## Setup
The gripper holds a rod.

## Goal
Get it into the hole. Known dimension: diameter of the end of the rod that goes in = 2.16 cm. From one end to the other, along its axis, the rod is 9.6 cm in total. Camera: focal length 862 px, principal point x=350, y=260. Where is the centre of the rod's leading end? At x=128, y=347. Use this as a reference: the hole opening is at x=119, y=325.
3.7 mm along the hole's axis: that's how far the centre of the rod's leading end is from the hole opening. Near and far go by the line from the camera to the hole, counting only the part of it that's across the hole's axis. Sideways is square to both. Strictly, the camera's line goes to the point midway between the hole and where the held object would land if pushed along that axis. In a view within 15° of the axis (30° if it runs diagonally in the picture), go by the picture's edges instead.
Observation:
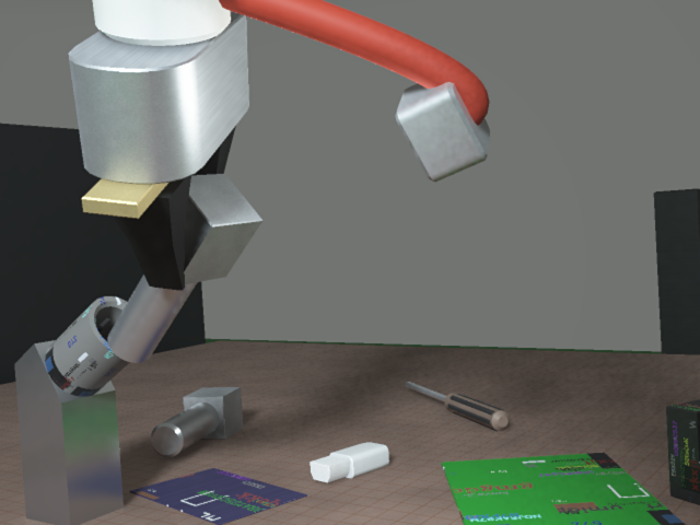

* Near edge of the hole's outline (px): x=106, y=337
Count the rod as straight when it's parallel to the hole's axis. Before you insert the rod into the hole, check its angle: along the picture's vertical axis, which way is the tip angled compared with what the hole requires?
Down
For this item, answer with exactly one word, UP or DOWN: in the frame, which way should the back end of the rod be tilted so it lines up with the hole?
DOWN
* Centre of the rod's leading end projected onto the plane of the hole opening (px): x=124, y=351
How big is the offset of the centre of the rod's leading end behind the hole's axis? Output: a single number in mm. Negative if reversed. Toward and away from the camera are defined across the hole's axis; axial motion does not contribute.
-10.0
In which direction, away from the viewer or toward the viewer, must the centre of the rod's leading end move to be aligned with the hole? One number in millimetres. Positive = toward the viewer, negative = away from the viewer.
-10.0
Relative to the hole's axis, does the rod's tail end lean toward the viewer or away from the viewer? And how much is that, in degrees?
0°
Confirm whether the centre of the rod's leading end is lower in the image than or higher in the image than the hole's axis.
Lower
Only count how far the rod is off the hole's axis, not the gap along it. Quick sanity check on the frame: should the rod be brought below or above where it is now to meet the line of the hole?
Above
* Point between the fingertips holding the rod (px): x=183, y=263
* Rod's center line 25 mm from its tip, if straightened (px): x=158, y=319
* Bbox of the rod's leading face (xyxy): [110, 333, 146, 362]
